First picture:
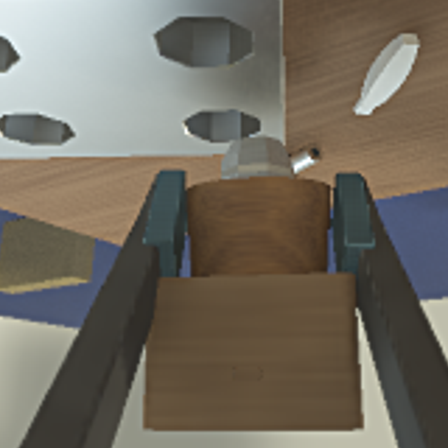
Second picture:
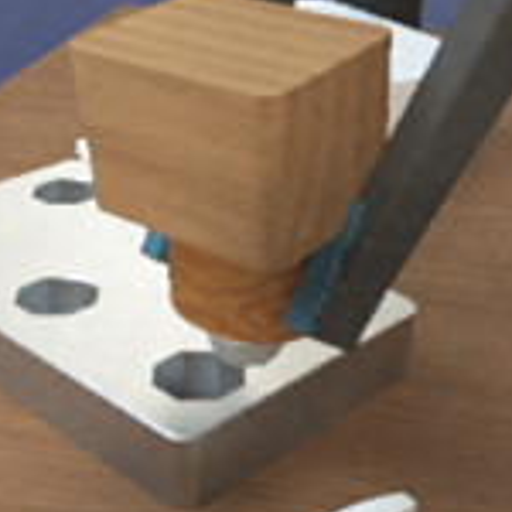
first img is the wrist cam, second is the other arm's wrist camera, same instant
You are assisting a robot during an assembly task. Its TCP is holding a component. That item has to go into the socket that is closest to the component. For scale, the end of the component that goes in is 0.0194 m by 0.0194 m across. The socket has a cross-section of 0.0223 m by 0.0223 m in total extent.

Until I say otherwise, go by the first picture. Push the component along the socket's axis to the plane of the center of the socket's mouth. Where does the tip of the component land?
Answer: (257,116)
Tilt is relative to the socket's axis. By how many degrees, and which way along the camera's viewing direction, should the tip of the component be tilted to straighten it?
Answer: 5.4° away from the camera
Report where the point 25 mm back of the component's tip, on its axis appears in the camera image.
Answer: (258,231)
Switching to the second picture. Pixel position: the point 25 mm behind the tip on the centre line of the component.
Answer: (243,258)
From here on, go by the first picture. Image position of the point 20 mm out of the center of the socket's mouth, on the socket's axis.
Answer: (221,190)
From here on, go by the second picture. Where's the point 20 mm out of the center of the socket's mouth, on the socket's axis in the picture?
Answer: (197,302)
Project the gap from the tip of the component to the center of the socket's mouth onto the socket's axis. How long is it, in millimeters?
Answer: 8.5 mm
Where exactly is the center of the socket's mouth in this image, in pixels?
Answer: (199,374)
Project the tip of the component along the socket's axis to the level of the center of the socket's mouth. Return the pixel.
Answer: (248,380)
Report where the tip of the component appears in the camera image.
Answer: (249,350)
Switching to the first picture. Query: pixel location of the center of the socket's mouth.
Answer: (222,126)
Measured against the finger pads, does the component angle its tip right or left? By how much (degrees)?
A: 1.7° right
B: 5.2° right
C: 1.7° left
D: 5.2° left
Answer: C
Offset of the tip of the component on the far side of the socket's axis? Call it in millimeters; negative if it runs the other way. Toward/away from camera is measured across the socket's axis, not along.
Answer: -7.5
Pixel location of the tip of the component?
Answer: (257,143)
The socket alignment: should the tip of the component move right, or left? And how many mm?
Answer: 10.1 mm left
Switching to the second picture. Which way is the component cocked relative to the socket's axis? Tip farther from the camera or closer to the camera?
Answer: farther
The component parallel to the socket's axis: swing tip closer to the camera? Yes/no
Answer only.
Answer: yes
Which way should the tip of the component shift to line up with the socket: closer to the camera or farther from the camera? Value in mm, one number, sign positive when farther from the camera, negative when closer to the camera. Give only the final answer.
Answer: 2.8
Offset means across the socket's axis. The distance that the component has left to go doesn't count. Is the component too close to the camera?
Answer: Yes.
